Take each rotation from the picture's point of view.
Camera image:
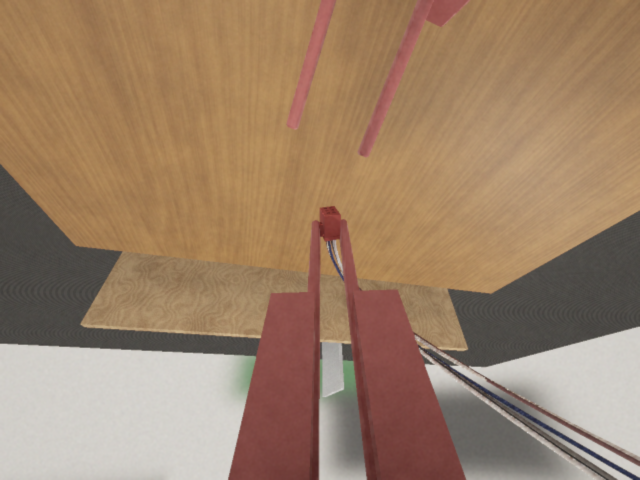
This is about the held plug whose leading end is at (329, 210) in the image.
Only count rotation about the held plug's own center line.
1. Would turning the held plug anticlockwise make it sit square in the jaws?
no

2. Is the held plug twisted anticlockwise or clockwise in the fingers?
anticlockwise
